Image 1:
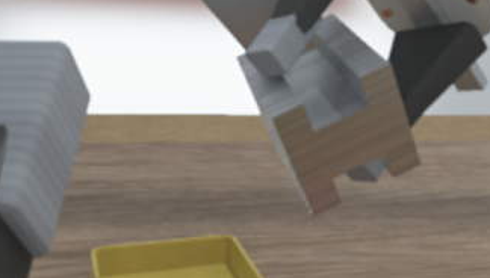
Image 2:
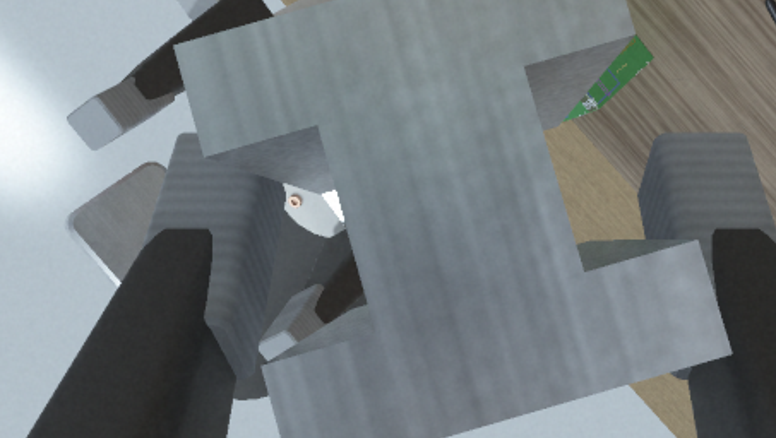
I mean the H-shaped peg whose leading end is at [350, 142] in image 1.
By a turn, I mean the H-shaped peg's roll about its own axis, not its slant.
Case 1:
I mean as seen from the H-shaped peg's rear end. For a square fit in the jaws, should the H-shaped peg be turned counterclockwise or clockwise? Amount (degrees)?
clockwise, 16.0°

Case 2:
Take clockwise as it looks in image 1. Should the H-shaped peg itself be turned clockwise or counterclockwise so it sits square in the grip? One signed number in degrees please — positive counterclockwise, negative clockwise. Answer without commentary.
16.0

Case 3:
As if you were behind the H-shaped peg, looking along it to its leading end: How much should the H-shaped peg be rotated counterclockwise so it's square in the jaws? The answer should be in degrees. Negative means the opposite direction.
-16.0

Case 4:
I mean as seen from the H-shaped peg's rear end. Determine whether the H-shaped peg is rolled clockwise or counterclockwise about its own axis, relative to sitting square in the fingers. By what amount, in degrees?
counterclockwise, 16.0°
